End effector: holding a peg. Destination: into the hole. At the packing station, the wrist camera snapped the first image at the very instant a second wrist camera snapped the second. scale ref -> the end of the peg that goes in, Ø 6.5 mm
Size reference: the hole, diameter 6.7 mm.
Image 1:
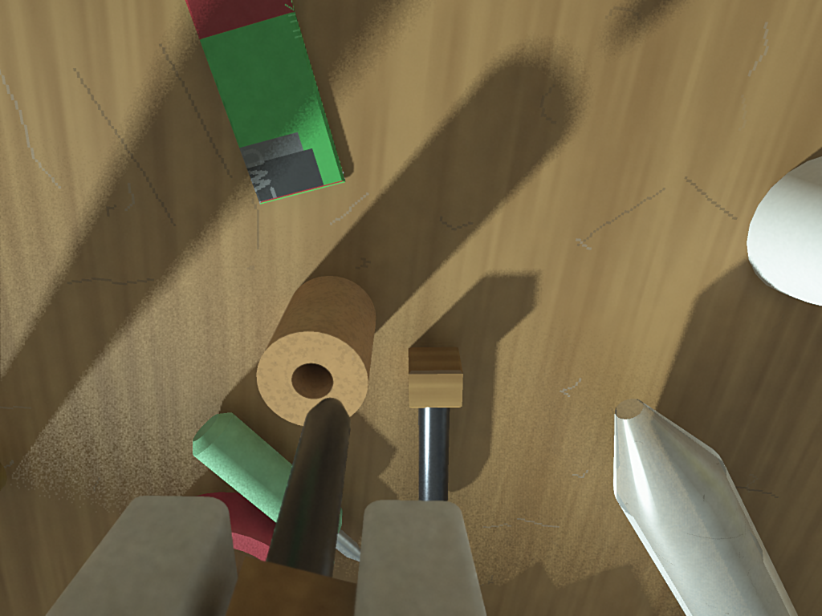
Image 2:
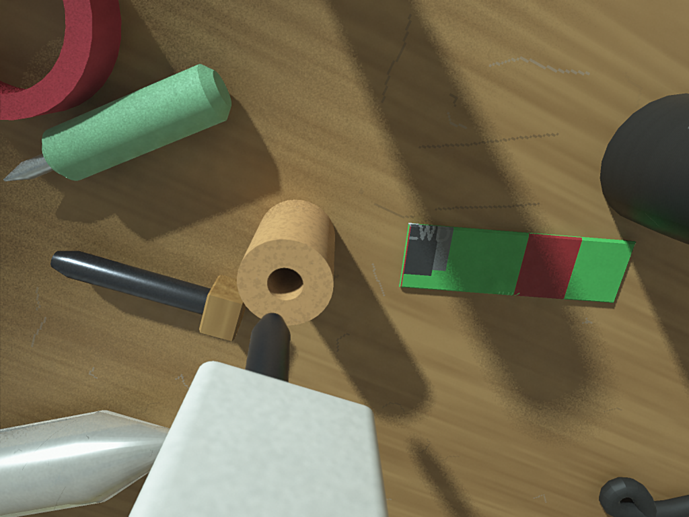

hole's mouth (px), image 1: (312, 381)
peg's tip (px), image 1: (330, 409)
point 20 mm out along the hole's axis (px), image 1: (287, 465)
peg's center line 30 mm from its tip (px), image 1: (299, 567)
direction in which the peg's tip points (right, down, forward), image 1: [-0.04, -0.31, 0.95]
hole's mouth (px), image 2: (285, 284)
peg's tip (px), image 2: (272, 322)
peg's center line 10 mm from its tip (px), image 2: (268, 360)
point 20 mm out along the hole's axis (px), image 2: (269, 347)
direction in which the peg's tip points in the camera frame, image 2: [-0.07, -0.45, 0.89]
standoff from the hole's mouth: 0.0075 m
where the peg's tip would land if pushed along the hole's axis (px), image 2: (277, 301)
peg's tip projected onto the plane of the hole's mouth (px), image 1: (336, 382)
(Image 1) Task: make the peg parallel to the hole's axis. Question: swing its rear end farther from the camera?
yes
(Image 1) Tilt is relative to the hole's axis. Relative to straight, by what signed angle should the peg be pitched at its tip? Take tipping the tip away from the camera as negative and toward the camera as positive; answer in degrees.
+5°
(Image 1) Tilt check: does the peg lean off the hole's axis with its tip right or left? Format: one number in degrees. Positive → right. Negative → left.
0
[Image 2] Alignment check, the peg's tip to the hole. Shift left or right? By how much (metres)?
right, 0.0005 m
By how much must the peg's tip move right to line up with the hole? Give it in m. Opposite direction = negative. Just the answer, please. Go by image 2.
0.0005
